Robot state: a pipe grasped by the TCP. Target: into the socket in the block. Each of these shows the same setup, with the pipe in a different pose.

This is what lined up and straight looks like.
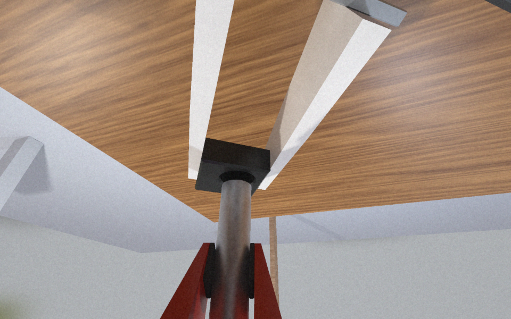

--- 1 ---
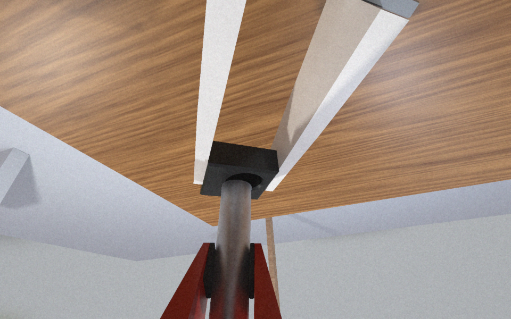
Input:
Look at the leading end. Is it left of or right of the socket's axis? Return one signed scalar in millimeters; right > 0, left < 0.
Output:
-5
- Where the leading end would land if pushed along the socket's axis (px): [236, 185]

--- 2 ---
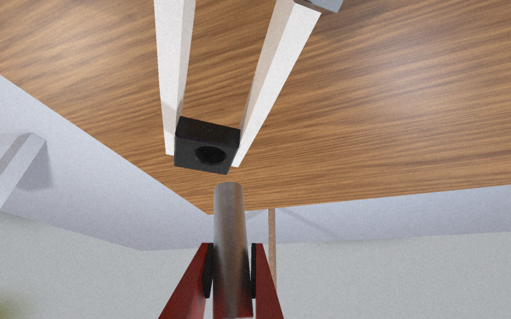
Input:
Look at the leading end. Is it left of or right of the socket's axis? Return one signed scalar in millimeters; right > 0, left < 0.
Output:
+15
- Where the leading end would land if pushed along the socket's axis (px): [231, 156]

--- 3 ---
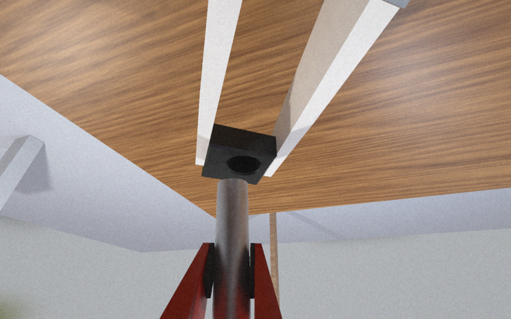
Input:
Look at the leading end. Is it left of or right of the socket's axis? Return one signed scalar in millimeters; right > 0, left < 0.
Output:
-6
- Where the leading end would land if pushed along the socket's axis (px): [234, 165]

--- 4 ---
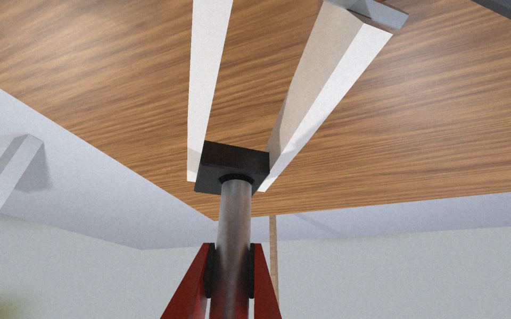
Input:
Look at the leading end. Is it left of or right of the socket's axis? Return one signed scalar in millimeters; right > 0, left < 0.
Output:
+1
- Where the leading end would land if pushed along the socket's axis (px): [237, 182]

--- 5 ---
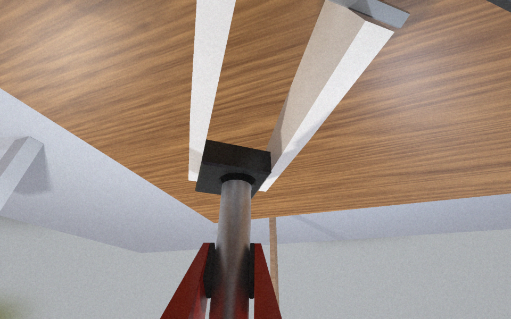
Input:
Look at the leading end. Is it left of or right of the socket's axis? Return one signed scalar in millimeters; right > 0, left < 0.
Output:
0
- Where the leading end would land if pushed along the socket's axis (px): [237, 182]

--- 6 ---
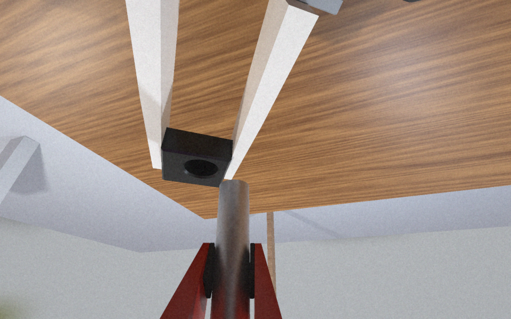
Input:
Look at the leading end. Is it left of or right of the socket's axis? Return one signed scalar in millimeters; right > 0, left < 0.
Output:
+22
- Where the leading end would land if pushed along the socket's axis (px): [235, 170]

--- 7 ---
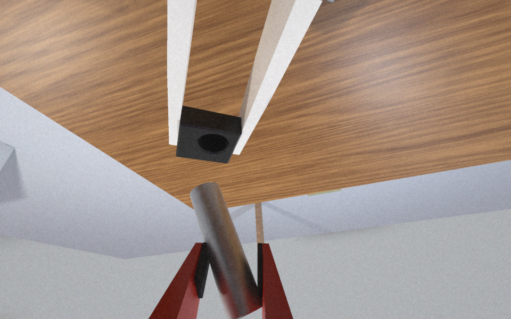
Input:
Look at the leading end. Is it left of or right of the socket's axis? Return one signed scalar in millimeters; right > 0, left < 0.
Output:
-4
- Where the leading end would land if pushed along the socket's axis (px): [208, 141]
